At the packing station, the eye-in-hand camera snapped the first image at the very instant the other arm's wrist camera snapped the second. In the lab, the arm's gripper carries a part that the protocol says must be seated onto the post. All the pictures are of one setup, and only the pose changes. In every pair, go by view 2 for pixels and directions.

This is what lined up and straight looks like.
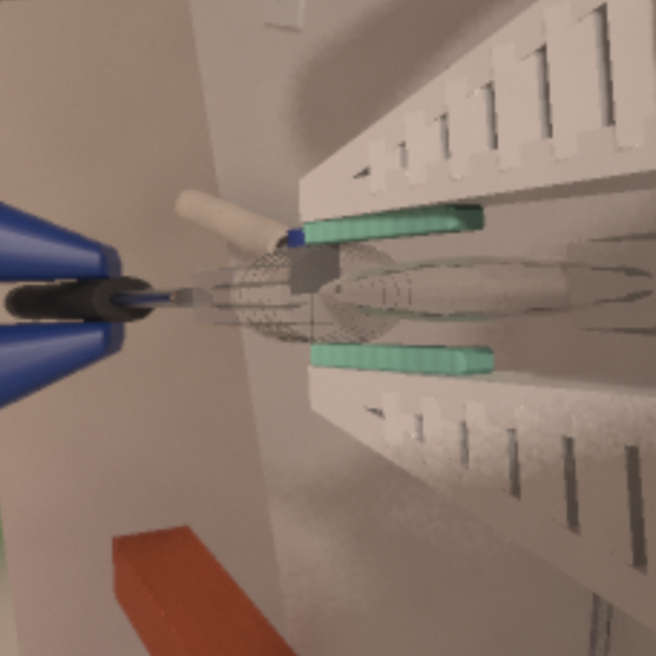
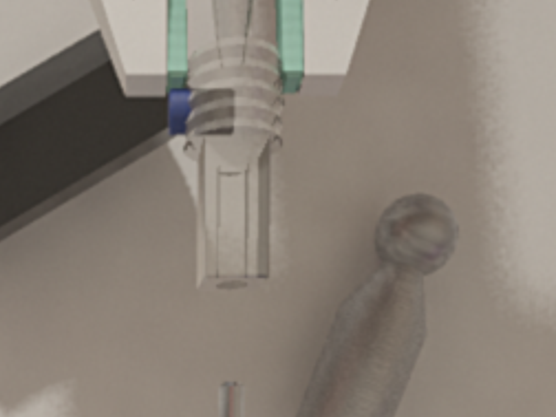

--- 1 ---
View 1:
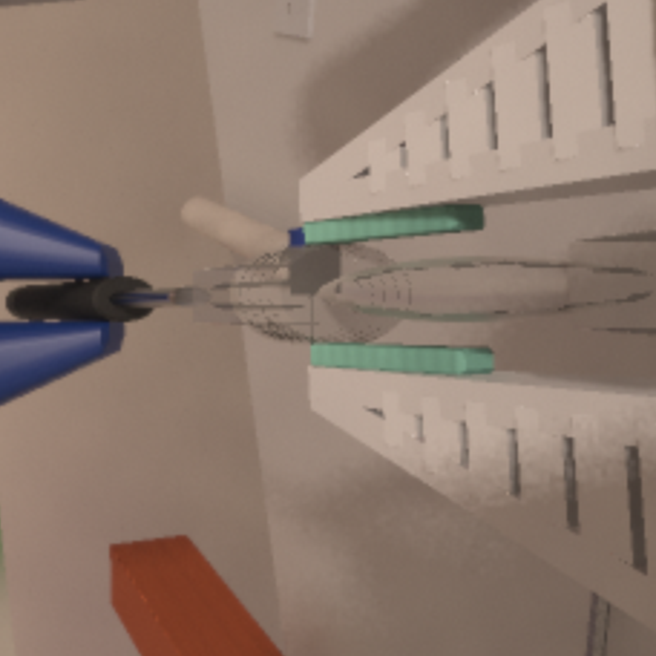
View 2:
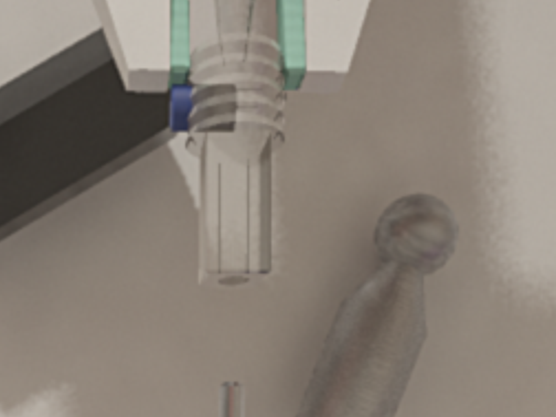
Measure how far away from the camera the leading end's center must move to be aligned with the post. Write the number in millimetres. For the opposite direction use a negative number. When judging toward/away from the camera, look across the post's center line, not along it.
-0.1
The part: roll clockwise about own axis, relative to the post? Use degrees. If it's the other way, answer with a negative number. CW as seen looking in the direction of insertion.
0
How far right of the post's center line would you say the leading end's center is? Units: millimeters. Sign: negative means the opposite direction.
0.2
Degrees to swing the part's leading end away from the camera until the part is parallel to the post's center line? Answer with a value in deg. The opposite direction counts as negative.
0
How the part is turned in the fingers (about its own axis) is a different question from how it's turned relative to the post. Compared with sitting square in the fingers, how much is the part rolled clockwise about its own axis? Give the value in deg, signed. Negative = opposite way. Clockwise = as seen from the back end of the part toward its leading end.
1
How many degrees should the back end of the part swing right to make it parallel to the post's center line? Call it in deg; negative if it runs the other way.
0
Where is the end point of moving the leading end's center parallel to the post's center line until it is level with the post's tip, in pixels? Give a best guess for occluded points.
(233, 382)

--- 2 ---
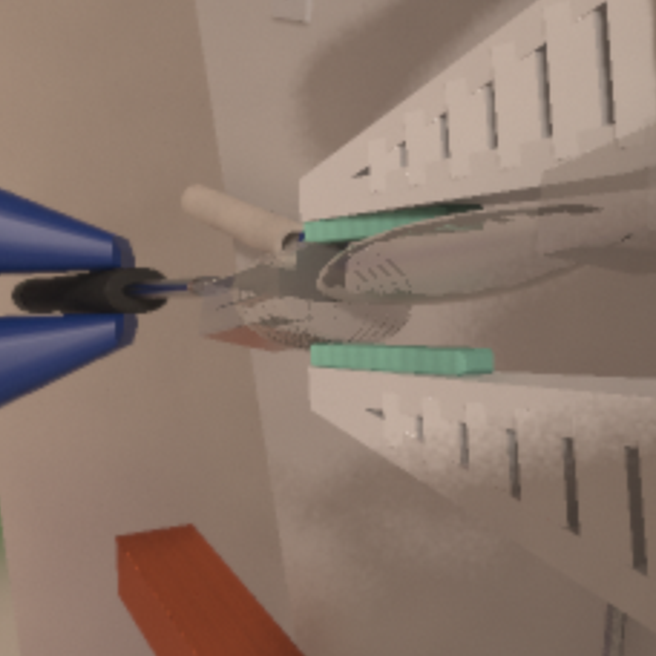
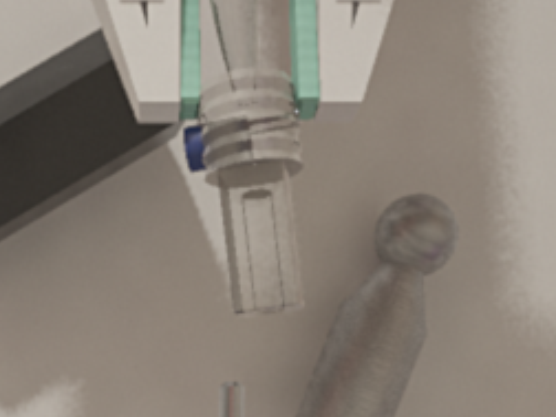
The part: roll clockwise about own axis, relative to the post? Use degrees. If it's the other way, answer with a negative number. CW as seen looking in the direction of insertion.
14
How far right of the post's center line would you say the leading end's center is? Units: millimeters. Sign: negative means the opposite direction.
4.3
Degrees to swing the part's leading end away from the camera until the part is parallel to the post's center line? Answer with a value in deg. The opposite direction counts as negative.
-3
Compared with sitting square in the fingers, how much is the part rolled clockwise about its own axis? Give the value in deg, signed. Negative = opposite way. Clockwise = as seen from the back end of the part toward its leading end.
14
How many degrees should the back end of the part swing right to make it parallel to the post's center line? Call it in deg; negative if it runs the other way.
7
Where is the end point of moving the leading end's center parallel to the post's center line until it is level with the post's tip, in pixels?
(269, 382)

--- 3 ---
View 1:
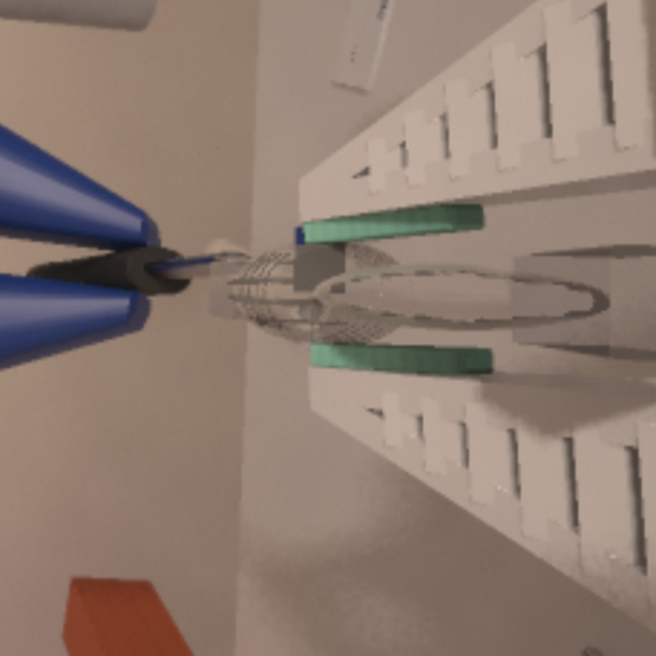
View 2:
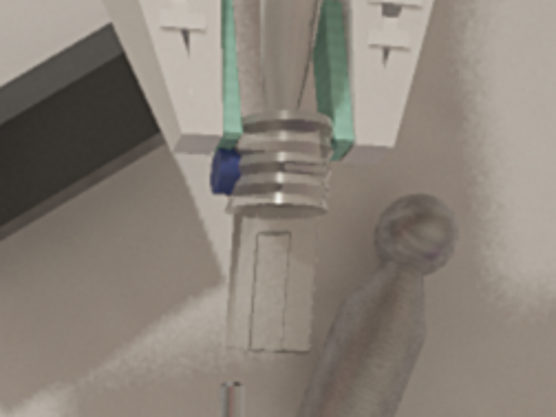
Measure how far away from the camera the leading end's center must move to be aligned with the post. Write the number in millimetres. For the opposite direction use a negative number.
-0.7
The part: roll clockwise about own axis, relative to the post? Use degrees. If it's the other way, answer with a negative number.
-8
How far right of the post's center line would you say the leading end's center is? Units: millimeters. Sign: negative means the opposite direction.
3.7
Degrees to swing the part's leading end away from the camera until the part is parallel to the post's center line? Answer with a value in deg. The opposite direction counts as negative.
-6
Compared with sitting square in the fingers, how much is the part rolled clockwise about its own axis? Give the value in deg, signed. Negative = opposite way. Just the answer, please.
4
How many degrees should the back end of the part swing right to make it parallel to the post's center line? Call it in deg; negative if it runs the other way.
-4
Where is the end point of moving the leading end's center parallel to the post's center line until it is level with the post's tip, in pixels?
(264, 382)

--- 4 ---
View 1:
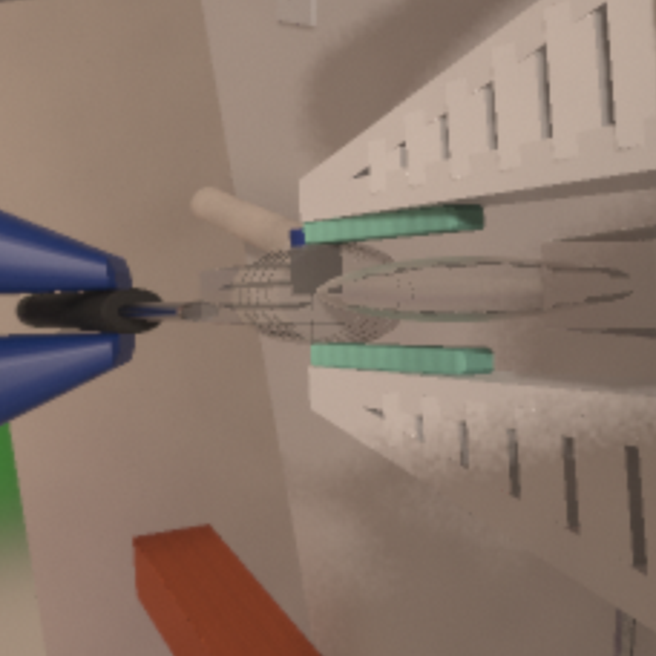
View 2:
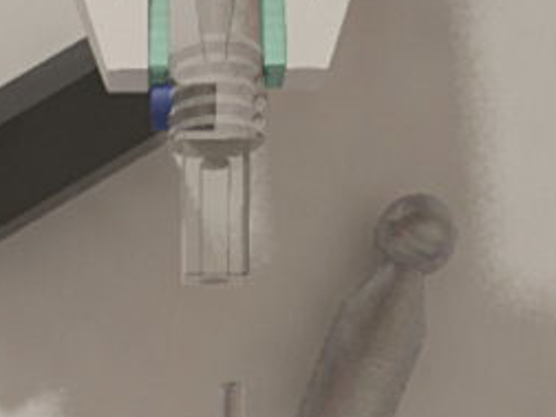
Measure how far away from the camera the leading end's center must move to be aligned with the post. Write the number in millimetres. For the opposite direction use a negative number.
-0.2
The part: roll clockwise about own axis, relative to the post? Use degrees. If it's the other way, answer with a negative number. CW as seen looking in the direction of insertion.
2
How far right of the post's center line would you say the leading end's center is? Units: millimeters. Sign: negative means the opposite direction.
-2.0
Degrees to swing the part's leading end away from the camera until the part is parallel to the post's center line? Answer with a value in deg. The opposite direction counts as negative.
-2
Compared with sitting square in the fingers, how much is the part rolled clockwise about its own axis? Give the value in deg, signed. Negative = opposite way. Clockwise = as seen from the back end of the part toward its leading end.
1
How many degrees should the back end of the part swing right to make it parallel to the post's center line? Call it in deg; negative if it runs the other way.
0
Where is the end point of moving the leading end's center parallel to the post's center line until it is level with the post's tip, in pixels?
(214, 382)

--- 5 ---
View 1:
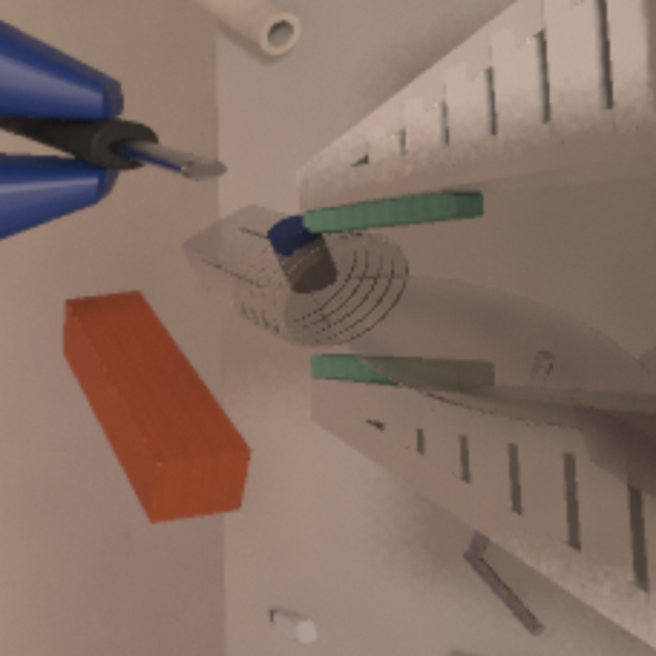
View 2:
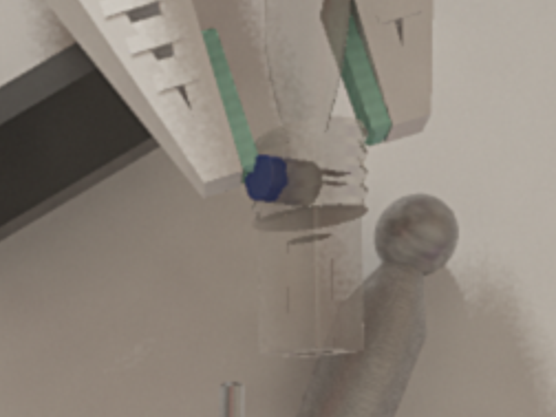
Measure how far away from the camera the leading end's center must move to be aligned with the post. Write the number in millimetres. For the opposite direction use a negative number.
-3.2
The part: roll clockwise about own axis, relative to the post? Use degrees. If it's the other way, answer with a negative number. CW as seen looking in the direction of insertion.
-29
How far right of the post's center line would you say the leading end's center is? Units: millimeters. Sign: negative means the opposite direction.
8.8
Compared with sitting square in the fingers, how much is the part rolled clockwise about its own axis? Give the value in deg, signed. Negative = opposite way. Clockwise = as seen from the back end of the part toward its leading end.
-29
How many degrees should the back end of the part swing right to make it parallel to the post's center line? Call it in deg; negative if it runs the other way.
1
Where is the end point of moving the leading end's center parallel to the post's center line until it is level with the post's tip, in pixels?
(310, 383)
